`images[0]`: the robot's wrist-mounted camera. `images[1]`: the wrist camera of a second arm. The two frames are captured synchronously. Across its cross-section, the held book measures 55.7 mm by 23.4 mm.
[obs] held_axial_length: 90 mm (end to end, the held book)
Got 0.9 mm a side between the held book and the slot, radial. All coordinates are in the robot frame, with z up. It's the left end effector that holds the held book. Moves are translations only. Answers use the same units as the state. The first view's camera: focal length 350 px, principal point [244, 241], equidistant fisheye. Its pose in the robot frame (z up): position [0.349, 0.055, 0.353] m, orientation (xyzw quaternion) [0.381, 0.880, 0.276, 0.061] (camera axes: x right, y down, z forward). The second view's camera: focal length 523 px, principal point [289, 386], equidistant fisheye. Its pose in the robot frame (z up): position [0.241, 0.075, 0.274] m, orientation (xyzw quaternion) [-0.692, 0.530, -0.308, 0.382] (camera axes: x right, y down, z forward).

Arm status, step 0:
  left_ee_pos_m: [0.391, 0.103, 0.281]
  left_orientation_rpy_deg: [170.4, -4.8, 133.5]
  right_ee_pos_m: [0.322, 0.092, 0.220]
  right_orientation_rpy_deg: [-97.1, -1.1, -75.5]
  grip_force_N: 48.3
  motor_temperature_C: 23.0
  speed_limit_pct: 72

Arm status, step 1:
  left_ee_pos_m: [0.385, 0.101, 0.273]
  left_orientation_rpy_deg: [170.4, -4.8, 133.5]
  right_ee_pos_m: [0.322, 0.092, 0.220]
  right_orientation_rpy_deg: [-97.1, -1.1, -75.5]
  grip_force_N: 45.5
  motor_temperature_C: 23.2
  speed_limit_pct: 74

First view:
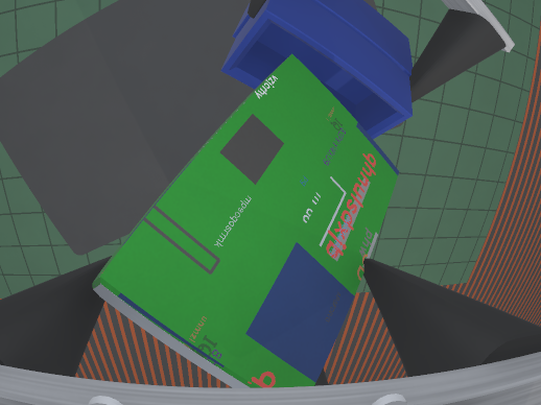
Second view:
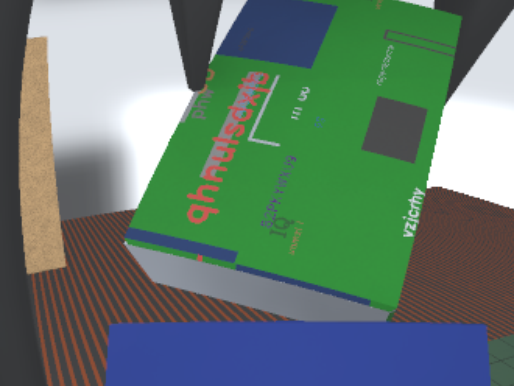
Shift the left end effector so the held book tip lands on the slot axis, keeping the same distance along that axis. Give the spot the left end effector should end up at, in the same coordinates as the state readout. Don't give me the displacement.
[0.385, 0.093, 0.275]
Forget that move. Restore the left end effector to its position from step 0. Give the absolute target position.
[0.391, 0.103, 0.281]
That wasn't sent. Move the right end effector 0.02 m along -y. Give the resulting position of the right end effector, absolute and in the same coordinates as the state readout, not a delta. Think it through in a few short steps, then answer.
Now at [0.322, 0.092, 0.220]
Move by [0.000, -0.020, 0.000]
x: 0.322 + 0.000 = 0.322
y: 0.092 - 0.020 = 0.072
z: 0.220 + 0.000 = 0.220
Final answer: [0.322, 0.072, 0.220]
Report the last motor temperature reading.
23.2 C
